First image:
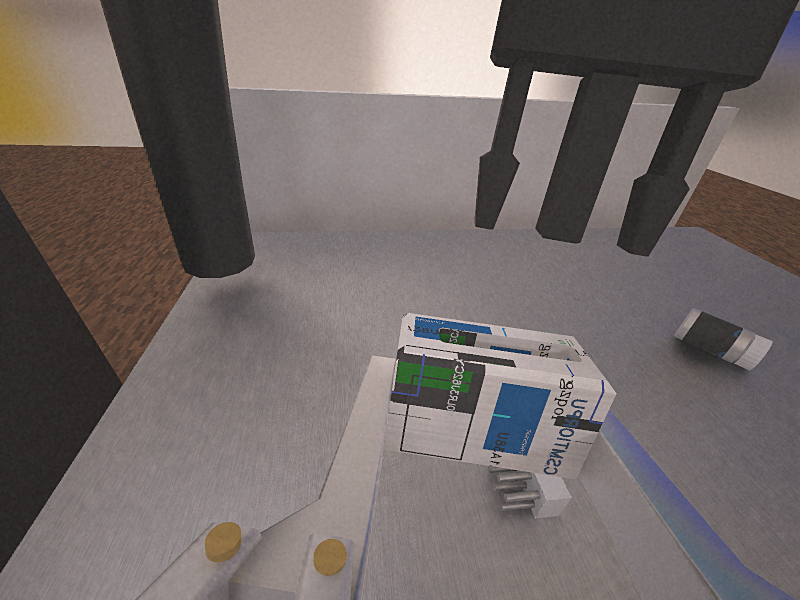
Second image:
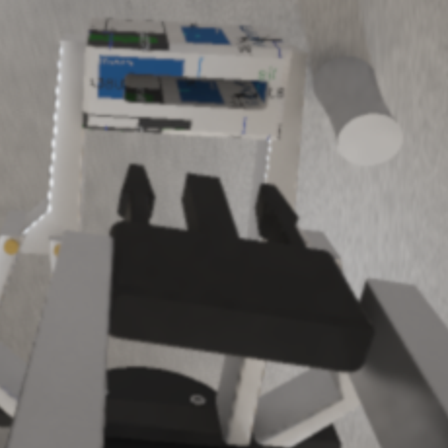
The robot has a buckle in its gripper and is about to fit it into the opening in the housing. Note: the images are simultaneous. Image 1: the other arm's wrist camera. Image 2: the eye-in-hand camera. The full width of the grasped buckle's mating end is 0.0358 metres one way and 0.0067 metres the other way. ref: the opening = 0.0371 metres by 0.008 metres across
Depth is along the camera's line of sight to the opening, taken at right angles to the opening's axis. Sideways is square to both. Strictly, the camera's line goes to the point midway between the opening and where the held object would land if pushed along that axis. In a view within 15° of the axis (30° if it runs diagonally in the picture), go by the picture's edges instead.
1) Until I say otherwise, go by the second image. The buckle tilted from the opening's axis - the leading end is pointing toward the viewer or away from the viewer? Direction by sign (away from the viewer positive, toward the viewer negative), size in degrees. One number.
-1
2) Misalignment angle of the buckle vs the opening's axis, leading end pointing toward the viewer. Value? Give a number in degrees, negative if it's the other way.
1
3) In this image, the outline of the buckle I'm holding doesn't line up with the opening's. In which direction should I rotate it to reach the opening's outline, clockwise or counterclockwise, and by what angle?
Counterclockwise, 6°.
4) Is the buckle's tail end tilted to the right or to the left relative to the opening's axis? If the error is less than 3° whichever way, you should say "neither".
neither
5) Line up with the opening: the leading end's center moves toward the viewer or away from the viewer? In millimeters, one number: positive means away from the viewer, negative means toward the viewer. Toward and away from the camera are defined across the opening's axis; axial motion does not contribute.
-11.0
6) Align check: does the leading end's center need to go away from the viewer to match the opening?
No
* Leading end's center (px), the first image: [555, 237]
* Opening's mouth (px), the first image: [508, 344]
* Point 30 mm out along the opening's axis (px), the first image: [539, 234]
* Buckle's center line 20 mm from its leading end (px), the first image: [593, 126]
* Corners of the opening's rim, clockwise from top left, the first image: [438, 326], [571, 346], [584, 362], [439, 341]
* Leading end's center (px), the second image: [199, 187]
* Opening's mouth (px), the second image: [195, 91]
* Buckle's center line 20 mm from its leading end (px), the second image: [212, 234]
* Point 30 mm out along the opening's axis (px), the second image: [208, 133]
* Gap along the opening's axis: 32.1 mm
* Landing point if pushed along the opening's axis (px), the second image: [187, 135]
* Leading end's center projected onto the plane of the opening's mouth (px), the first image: [514, 370]
